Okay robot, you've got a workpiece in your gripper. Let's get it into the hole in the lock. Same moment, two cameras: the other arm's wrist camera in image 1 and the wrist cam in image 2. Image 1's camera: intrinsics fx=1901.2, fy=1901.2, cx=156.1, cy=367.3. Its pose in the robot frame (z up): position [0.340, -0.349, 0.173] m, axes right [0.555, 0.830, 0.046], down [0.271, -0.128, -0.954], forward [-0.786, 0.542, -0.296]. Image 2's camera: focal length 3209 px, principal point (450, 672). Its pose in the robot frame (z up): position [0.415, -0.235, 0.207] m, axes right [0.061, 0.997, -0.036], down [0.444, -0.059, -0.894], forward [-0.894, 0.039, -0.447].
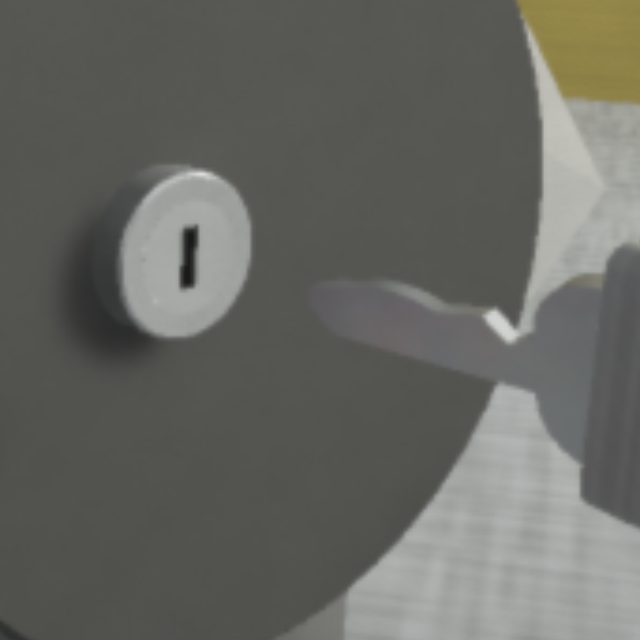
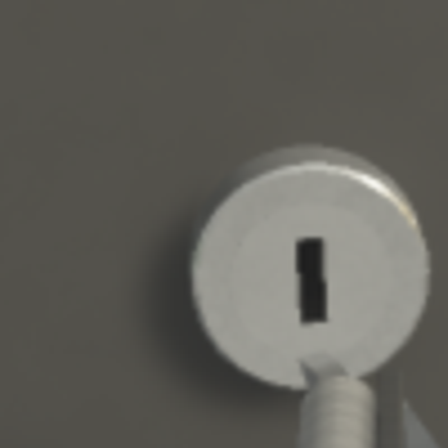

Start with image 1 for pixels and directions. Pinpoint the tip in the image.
(314, 294)
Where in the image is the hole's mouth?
(188, 257)
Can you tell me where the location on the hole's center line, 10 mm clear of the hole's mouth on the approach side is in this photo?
(249, 278)
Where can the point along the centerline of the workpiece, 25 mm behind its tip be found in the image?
(528, 353)
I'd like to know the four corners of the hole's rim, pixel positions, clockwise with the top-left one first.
(182, 226), (198, 224), (195, 287), (179, 290)
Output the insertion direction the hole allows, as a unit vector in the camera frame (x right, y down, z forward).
[-0.62, -0.26, 0.74]
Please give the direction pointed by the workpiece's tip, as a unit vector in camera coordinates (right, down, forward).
[-0.71, -0.24, 0.66]
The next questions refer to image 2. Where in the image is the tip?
(313, 366)
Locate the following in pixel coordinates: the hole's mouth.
(311, 280)
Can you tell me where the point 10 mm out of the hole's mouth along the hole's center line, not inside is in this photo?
(324, 324)
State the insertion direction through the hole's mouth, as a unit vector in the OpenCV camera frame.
[-0.14, -0.44, 0.89]
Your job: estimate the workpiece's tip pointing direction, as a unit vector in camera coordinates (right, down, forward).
[-0.26, -0.42, 0.87]
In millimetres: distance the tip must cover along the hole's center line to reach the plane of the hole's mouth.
22.0 mm
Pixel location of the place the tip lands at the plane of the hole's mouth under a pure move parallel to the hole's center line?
(285, 265)
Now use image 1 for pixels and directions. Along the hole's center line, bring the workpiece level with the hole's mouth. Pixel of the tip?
(175, 246)
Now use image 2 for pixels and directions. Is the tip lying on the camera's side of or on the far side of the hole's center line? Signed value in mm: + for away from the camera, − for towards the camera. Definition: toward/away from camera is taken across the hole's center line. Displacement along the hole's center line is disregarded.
-1.8
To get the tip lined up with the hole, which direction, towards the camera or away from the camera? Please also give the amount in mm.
away, 1.8 mm
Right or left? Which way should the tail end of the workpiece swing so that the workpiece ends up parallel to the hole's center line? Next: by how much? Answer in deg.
left, 7°
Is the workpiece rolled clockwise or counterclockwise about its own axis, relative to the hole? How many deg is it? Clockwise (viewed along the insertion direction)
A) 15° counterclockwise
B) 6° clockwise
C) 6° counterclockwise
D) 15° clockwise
A
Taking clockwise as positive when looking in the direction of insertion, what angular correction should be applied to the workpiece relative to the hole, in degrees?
15°
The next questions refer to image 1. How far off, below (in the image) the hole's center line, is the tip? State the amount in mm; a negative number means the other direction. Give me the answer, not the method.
-0.6
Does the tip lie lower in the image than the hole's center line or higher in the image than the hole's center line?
higher
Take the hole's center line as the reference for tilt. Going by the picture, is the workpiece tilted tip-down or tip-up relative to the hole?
tip-down
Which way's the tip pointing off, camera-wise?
Toward the camera.
